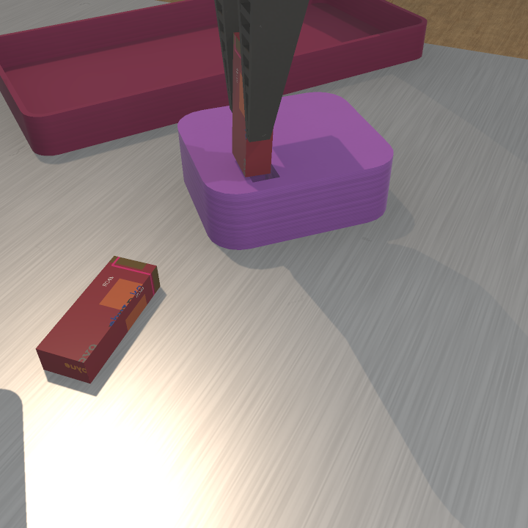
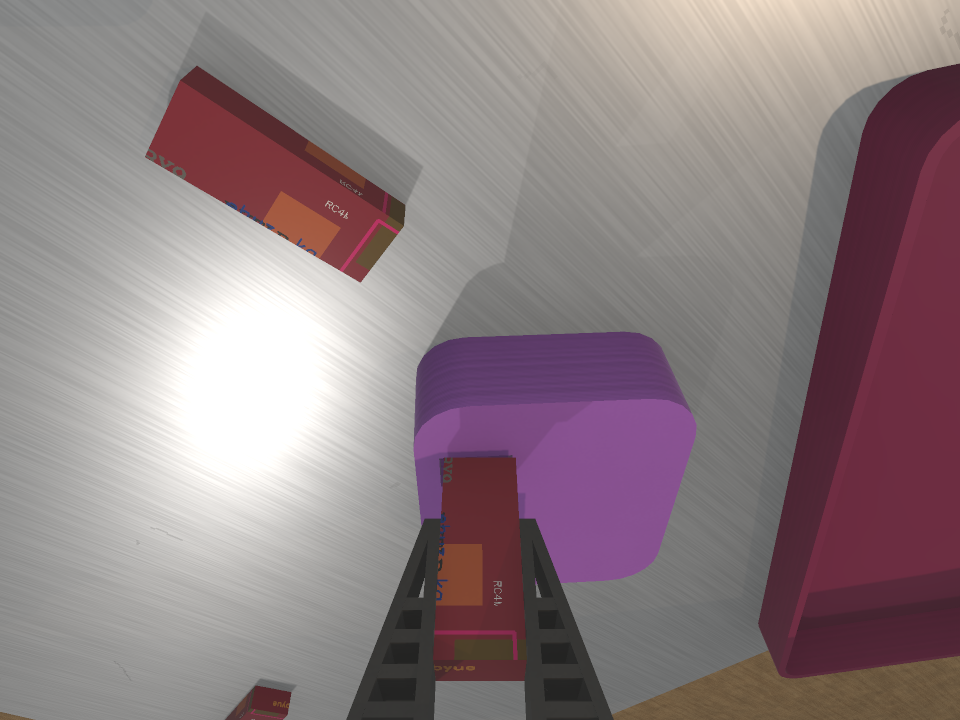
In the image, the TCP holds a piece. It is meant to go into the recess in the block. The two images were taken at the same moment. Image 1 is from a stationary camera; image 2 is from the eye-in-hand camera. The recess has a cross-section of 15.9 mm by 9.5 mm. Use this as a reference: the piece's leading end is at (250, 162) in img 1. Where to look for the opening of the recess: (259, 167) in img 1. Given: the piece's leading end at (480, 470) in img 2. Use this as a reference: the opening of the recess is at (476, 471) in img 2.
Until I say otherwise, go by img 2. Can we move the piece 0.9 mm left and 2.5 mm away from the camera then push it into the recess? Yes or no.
No. Swing the piece's back end 3.4 degrees right and 2.4 degrees toward the camera, pivoting on its tip. Then make that move, and guide it straight in.
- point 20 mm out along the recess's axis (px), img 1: (257, 112)
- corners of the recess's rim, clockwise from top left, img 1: (238, 158), (264, 153), (280, 177), (252, 182)
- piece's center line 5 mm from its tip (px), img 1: (251, 149)
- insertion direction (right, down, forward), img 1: [0.02, 0.76, 0.65]
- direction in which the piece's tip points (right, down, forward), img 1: [-0.04, 0.73, 0.68]
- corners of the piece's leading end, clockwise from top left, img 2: (444, 457), (515, 457), (514, 482), (445, 482)
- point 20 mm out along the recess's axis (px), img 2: (481, 550)
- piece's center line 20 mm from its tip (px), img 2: (480, 554)
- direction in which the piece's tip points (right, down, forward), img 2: [0.00, -0.67, 0.74]
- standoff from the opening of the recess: 1.9 mm
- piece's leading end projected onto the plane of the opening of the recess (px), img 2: (479, 463)
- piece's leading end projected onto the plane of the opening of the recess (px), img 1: (251, 167)
